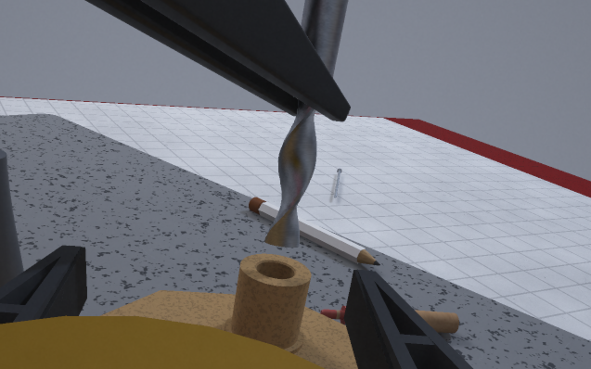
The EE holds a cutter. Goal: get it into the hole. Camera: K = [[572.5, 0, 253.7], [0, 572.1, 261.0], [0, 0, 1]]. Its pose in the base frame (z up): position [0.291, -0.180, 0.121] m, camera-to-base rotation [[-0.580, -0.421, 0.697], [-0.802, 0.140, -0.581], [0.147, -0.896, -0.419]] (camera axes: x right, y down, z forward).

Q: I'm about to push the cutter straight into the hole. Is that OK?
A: Yes. It's lined up and straight, so slide it straight in.
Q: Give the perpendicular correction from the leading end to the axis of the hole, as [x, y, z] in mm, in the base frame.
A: [0.0, 0.6, 0.0]
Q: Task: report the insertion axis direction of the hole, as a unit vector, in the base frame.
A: [0.00, 0.00, -1.00]
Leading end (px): (281,243)
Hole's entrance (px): (275,269)
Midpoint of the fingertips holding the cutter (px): (322,113)
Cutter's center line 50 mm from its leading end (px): (312,78)
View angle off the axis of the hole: 64.8°
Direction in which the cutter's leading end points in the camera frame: [-0.15, 0.90, 0.42]
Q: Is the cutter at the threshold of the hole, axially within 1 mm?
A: No
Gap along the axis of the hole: 9 mm
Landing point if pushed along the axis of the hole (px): (277,268)
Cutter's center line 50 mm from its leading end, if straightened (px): (312,78)
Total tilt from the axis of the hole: 0.0°
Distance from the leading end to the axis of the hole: 1 mm
